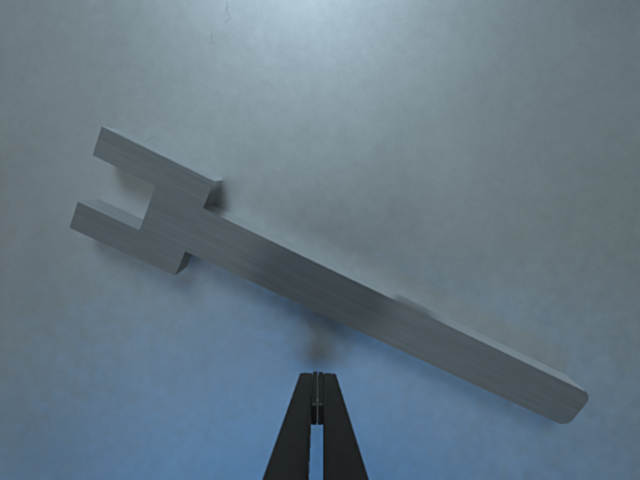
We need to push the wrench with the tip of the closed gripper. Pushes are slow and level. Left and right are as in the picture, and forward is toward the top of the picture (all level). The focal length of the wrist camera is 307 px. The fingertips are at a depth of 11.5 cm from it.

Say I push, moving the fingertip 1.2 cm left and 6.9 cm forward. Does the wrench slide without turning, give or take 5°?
No

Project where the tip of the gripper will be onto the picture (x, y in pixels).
[280, 194]

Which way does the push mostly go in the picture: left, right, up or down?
up
